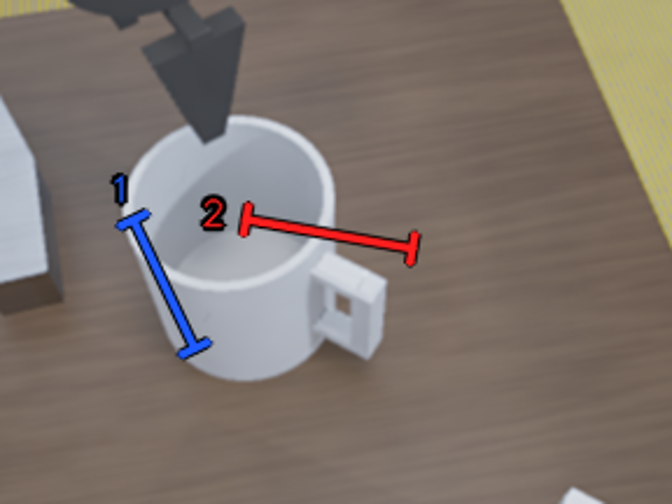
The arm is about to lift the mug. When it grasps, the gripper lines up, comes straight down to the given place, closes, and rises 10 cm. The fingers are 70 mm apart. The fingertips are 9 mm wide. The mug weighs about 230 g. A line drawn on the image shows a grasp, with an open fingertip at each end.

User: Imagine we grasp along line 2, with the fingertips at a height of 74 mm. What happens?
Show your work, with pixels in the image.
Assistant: Open fingertips: [246, 219] and [412, 248]
Way in: clear.
The fingers overlap it by 13 mm from their tips.
Width at the pads: 3 mm
Once gripped, the pads press on it about 5° from head-on.
Weight: about 230 g
Center of mass: [251, 267], 35 mm horizontally from the middle of where it's gripped
The pads can hold that.
Answer: It's held firmly, and lifts cleanly.
